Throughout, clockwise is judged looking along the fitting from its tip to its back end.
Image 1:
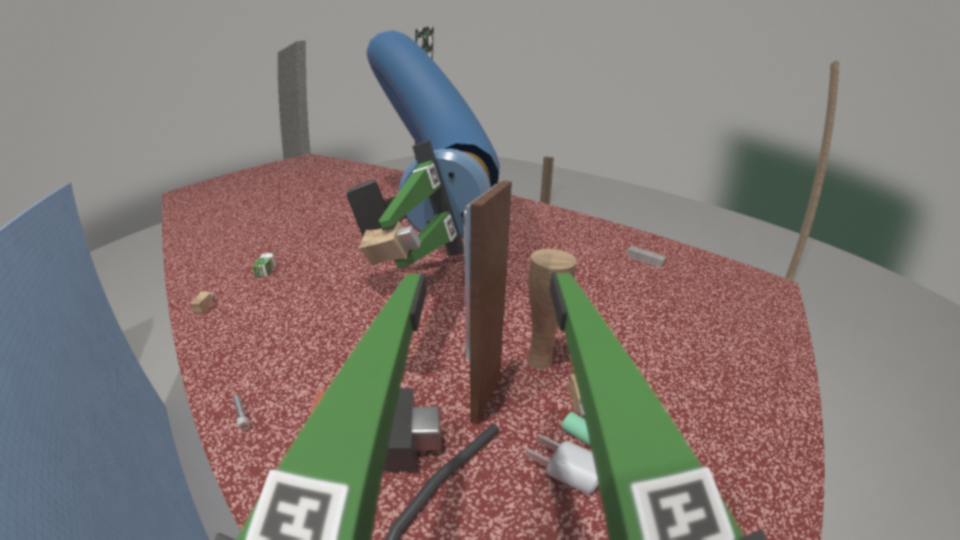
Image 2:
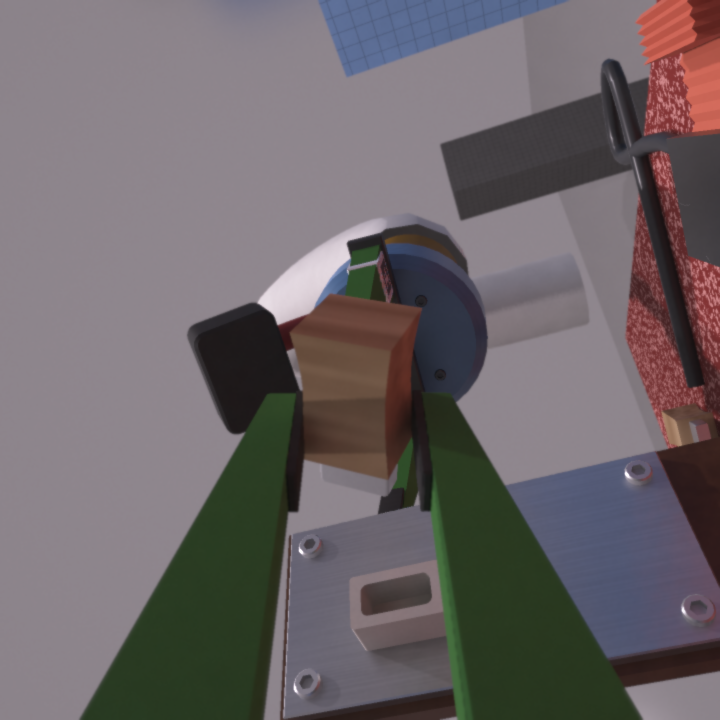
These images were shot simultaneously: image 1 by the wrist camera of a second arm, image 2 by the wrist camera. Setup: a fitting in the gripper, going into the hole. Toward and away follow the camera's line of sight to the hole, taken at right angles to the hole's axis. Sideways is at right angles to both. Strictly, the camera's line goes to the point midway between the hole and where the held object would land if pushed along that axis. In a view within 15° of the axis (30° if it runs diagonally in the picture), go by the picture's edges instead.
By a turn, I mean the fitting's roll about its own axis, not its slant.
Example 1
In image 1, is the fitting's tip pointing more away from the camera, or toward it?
Toward

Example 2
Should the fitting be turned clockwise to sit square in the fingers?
Yes

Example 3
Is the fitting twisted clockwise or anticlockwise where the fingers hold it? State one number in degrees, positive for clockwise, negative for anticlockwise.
-21.5
